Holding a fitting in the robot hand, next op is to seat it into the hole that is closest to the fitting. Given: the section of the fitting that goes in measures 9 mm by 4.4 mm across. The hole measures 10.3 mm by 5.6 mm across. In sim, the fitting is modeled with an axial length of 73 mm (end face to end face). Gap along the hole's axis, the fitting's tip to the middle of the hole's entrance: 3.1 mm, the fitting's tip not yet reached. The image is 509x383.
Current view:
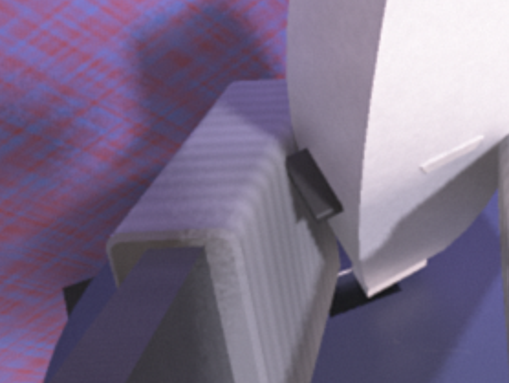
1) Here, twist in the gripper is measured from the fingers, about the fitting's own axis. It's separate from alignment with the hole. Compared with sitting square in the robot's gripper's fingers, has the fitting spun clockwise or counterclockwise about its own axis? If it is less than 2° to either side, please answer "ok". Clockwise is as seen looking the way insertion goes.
Counterclockwise
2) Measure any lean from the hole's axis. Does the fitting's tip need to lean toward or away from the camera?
It needs to lean toward the camera.
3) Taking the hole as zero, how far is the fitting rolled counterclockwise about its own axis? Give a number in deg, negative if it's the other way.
9.7
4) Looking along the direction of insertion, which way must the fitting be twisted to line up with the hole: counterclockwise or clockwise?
clockwise
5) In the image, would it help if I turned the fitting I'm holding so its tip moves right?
Yes
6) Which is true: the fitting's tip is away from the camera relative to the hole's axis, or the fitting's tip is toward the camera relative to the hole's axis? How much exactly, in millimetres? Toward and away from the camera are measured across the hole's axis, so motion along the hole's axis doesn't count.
Away, 0.1 mm
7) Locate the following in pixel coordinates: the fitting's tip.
(388, 268)
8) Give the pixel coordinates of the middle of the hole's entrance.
(359, 286)
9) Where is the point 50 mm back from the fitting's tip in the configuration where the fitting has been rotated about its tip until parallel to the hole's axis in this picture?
(346, 9)
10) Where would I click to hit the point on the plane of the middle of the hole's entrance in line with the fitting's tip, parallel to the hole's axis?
(390, 278)
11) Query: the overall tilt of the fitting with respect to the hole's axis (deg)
9.3°
